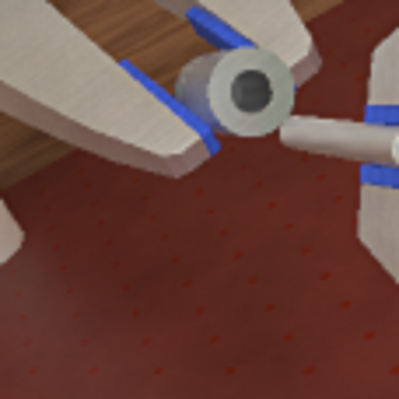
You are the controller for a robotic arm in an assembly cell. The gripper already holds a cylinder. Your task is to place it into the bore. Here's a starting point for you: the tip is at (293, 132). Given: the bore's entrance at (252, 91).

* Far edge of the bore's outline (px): (272, 92)
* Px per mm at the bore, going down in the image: 7.1
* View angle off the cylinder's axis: 18°
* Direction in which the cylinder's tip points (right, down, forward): [-0.28, -0.11, 0.95]
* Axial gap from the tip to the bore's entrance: 10.0 mm
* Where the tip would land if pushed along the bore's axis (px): (272, 130)
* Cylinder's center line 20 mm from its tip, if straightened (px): (344, 135)

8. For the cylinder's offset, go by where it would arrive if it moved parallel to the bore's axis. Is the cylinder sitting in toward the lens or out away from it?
out

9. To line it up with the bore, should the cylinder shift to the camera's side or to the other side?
the camera's side

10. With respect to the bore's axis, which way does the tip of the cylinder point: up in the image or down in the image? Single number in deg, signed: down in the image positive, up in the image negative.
-1

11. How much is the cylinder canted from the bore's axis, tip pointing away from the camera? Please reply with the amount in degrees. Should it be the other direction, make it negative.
0
